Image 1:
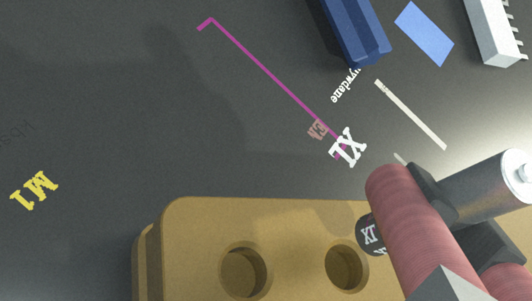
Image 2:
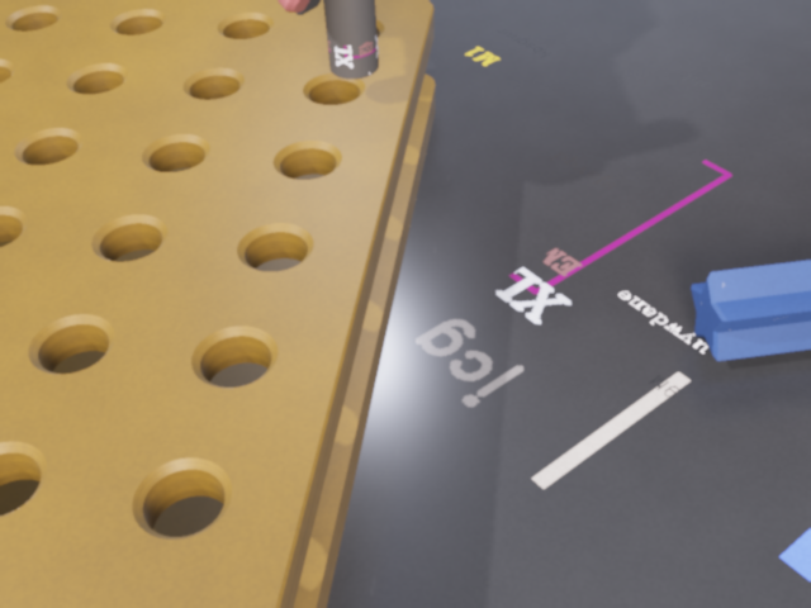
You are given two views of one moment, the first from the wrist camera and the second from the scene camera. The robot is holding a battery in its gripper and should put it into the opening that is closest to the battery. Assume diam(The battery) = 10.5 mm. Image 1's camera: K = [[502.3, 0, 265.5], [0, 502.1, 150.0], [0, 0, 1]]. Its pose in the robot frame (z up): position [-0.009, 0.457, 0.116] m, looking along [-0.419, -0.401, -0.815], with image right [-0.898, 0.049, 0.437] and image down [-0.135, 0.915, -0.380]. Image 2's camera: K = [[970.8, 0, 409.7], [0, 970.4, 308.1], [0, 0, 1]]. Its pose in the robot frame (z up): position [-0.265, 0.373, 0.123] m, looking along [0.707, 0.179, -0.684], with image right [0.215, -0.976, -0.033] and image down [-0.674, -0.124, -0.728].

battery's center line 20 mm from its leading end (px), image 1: (428, 213)
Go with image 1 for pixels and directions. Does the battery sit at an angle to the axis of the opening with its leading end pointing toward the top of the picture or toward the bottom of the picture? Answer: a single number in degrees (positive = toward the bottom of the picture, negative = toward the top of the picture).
0
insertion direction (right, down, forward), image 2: [0.03, 0.73, 0.68]
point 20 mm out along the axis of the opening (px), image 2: (325, 3)
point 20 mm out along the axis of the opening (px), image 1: (398, 248)
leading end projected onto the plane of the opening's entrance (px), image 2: (357, 98)
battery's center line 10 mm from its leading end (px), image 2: (351, 24)
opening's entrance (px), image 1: (346, 265)
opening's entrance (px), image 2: (334, 88)
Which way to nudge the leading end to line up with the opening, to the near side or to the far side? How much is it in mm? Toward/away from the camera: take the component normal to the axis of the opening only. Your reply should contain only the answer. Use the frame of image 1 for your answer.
near side, 5 mm
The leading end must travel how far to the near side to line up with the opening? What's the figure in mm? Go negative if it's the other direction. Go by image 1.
5
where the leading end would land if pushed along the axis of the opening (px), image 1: (354, 242)
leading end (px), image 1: (371, 235)
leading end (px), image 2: (354, 68)
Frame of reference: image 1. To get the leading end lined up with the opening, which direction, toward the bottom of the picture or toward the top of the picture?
down
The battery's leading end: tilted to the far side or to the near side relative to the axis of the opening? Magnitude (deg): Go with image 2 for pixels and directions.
0°
